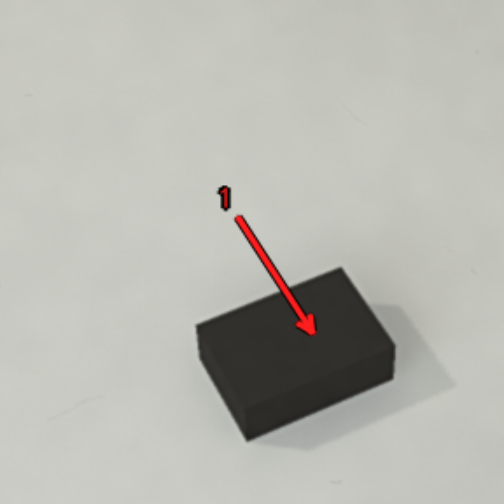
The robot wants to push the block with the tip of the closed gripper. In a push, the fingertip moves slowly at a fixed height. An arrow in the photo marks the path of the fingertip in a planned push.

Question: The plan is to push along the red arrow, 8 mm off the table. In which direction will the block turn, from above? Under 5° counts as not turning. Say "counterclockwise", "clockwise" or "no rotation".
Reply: clockwise

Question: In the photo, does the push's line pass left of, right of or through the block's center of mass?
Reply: Right of it

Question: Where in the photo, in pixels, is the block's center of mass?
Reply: (295, 352)

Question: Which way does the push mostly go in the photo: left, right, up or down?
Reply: down

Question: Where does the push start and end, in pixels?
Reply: From (238, 218) to (312, 331)
